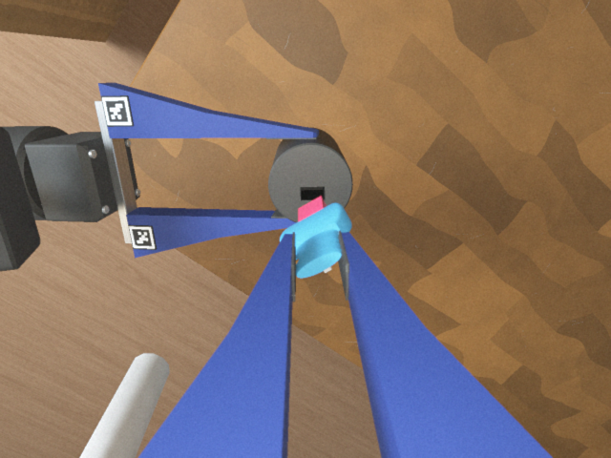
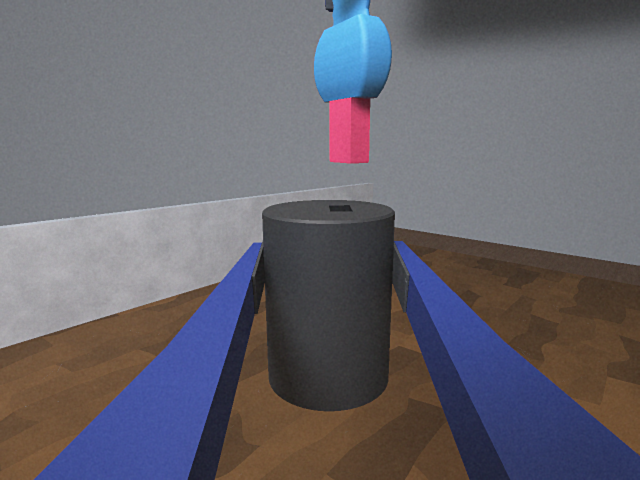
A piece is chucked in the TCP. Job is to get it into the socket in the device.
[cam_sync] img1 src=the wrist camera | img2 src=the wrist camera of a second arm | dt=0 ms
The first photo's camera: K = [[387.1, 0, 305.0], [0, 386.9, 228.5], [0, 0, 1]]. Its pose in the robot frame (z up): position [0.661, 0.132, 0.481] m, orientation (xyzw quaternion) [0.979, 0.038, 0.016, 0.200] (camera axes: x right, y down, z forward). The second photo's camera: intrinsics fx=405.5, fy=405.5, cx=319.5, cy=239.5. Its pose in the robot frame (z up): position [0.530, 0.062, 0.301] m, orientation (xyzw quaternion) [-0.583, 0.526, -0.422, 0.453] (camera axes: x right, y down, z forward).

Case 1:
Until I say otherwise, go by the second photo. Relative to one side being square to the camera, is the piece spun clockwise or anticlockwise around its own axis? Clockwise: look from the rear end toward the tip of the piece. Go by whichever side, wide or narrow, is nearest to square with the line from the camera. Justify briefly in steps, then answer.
Across its tip, its midline runs from [340, 162] to [357, 162]
Square to the camera, that would run from [338, 162] to [359, 162]
So it's rolled about 33° anticlockwise
=> Anticlockwise
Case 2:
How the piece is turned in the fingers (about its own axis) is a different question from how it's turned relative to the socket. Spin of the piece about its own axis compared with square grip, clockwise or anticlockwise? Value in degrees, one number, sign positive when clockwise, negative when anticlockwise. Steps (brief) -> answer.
Across its tip, its midline runs from [340, 162] to [357, 162]
Square in the fingers, that would run from [338, 162] to [359, 162]
So it's rolled about 29° anticlockwise
=> -29
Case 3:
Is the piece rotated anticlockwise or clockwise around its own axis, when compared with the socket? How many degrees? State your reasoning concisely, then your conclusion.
Across its tip, its midline runs from [340, 162] to [357, 162]
Matched to the socket, that would run from [338, 162] to [359, 162]
So it's rolled about 29° anticlockwise
=> 29° anticlockwise
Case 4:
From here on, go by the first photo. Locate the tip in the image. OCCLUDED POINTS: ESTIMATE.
[313, 207]
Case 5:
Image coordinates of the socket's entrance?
[312, 193]
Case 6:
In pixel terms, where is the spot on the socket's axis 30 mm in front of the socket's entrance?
[314, 211]
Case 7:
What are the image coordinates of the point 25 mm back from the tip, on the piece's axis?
[314, 225]
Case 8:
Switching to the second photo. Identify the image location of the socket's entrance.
[340, 208]
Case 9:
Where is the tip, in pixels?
[348, 162]
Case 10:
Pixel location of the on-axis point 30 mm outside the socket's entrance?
[340, 120]
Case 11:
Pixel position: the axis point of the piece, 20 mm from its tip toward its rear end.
[349, 101]
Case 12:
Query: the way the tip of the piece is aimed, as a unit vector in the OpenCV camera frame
[0.01, 0.97, 0.24]
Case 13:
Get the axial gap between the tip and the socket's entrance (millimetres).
16.0
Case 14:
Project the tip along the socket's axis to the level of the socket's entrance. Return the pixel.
[348, 208]
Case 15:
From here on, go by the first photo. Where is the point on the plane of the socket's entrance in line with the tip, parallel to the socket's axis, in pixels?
[312, 198]
